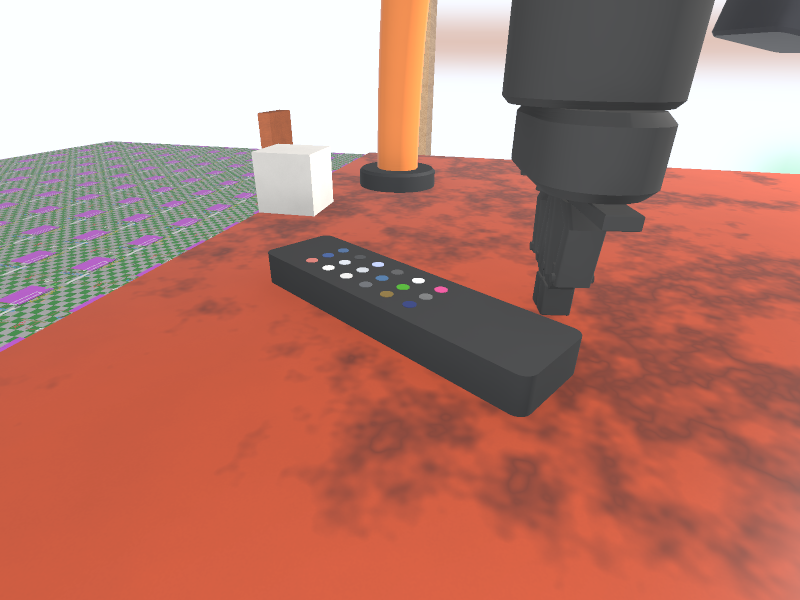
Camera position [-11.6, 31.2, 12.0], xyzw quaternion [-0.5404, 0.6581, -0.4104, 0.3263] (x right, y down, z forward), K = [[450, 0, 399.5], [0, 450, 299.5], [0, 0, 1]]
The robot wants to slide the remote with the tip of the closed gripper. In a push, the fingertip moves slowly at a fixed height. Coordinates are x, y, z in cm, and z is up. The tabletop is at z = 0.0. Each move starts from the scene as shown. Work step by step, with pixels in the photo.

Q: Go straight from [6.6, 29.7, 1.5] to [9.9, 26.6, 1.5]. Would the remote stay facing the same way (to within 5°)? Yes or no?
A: Center of mass: [397, 301]
Path: [349, 326] to [399, 291]
The line of the push goes through the center of mass.
That leaves almost no lever to turn it.
Answer: Yes

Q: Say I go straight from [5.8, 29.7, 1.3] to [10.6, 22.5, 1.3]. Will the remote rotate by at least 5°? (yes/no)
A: Center of mass: [397, 301]
Path: [350, 339] to [466, 283]
Looking along the push, its line passes 1.6 cm right of the center of mass.
Pushing on the right turns it counterclockwise.
Answer: yes

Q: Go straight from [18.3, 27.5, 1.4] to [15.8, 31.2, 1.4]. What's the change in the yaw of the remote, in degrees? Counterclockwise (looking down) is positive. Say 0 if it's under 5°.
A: Center of mass: [397, 301]
Path: [362, 242] to [309, 258]
Looking along the push, its line passes 7.6 cm right of the center of mass.
Pushing on the right turns it counterclockwise.
Answer: 18

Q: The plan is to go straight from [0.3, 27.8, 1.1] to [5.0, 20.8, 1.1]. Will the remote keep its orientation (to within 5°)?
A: Center of mass: [397, 301]
Path: [421, 418] to [540, 332]
Looking along the push, its line passes 7.2 cm right of the center of mass.
Pushing on the right turns it counterclockwise.
Answer: No
